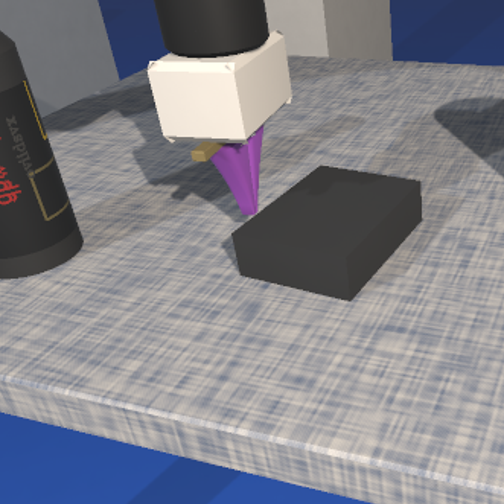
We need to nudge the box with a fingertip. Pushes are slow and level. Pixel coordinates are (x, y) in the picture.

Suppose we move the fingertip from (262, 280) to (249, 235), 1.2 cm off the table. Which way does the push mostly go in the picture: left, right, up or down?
up

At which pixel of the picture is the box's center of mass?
(334, 226)

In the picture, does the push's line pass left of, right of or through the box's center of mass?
Left of it

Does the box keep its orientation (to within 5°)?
No
